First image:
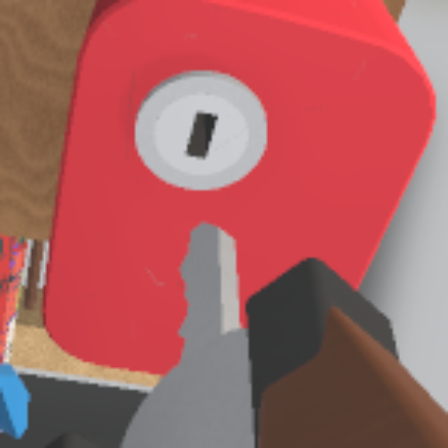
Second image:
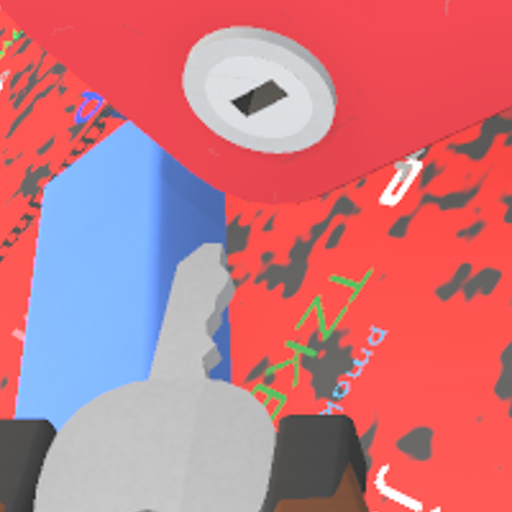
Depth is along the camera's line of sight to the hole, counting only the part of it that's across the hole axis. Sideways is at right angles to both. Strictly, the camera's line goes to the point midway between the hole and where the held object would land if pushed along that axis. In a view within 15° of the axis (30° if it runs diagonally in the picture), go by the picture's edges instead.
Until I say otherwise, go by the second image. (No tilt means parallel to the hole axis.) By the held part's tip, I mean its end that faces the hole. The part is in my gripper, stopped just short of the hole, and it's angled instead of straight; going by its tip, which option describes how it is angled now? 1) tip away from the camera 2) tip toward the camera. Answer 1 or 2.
1
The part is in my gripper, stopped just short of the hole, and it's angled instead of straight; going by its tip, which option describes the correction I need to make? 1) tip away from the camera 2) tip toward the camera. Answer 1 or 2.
2
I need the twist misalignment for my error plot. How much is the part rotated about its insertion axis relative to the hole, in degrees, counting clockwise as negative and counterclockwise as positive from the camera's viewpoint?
-31°
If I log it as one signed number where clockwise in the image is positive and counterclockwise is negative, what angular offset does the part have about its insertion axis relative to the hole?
31°
